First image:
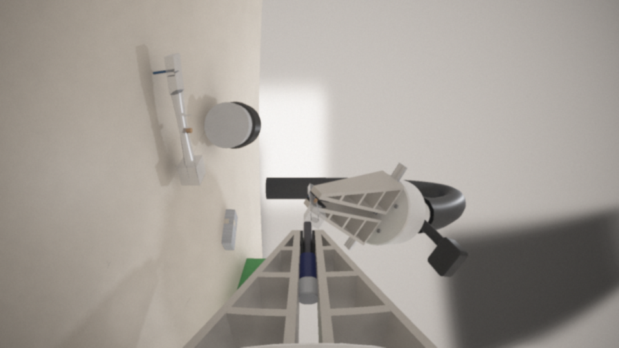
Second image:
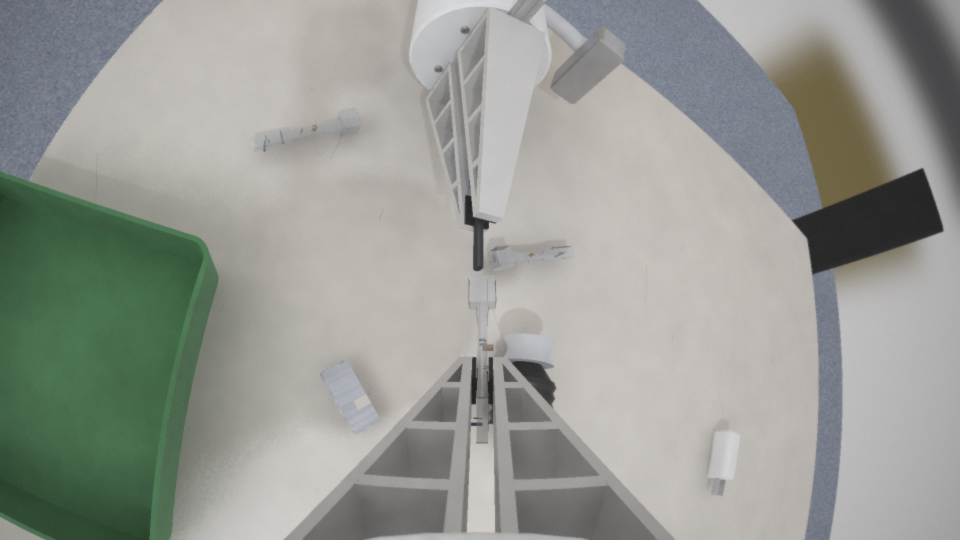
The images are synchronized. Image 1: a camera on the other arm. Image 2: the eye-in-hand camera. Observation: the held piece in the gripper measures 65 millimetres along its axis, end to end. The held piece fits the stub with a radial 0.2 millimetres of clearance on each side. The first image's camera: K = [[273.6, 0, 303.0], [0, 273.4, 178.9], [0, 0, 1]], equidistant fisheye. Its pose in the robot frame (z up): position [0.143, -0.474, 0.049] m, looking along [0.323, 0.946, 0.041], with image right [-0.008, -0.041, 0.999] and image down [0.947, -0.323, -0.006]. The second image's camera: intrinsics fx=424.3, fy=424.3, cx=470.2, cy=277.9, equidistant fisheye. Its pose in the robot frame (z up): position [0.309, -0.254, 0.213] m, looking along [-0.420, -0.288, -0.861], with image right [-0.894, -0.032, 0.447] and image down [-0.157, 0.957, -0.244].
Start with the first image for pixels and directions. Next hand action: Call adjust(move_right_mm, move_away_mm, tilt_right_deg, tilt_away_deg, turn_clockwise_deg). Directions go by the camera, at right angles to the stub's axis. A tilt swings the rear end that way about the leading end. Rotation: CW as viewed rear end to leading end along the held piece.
adjust(-5.2, -1.1, 0, 0, 30)
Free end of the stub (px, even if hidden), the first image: (307, 223)
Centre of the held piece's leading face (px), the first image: (314, 220)
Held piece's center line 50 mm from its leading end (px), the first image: (313, 193)
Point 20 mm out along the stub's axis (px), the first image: (307, 210)
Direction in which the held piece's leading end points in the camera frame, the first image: [-0.01, 0.33, -0.94]
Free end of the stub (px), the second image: (478, 269)
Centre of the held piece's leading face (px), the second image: (482, 279)
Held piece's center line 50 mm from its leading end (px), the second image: (482, 403)
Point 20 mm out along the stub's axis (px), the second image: (478, 315)
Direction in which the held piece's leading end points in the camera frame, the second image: [0.01, -0.94, 0.33]
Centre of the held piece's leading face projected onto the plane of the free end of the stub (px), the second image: (482, 265)
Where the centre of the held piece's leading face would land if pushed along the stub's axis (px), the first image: (315, 224)
